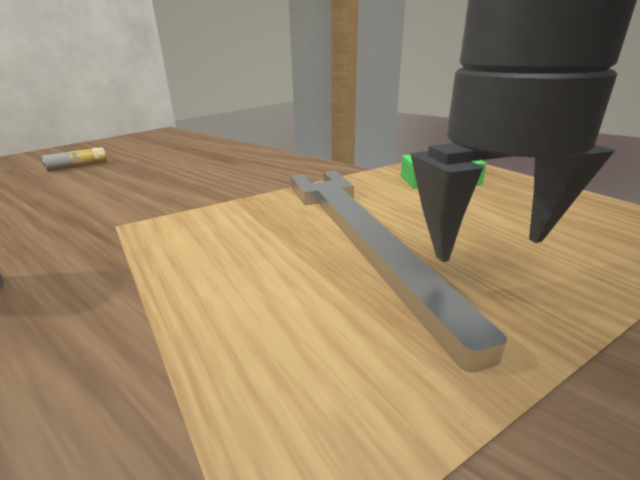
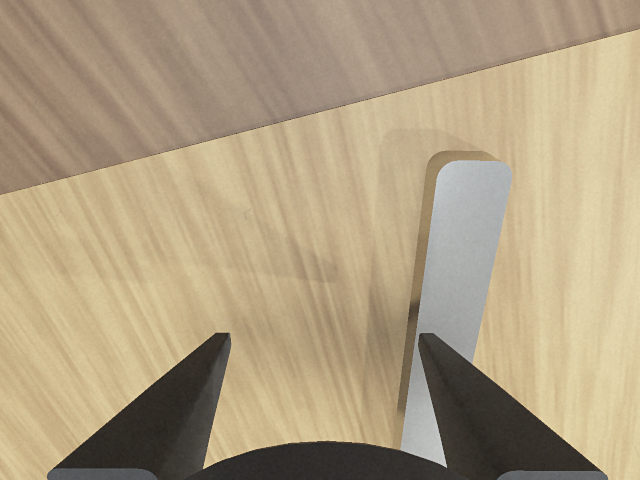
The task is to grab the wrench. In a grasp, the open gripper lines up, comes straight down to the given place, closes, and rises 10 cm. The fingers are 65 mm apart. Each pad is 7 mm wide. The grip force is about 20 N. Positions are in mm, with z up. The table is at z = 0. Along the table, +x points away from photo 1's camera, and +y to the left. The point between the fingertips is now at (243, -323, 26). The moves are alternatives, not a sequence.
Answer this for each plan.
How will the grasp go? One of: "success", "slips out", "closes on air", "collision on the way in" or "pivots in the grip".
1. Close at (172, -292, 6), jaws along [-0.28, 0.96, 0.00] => pivots in the grip
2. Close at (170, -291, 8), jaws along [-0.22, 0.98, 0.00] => slips out
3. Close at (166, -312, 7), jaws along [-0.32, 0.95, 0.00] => closes on air
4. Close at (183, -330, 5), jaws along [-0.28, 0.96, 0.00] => collision on the way in
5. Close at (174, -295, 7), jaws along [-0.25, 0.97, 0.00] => pivots in the grip
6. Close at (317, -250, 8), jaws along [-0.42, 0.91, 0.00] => success
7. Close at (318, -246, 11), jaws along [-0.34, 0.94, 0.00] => success
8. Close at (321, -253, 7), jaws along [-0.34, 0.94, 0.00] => success
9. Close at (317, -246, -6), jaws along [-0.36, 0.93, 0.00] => collision on the way in
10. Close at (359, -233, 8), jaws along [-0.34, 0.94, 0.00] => pivots in the grip
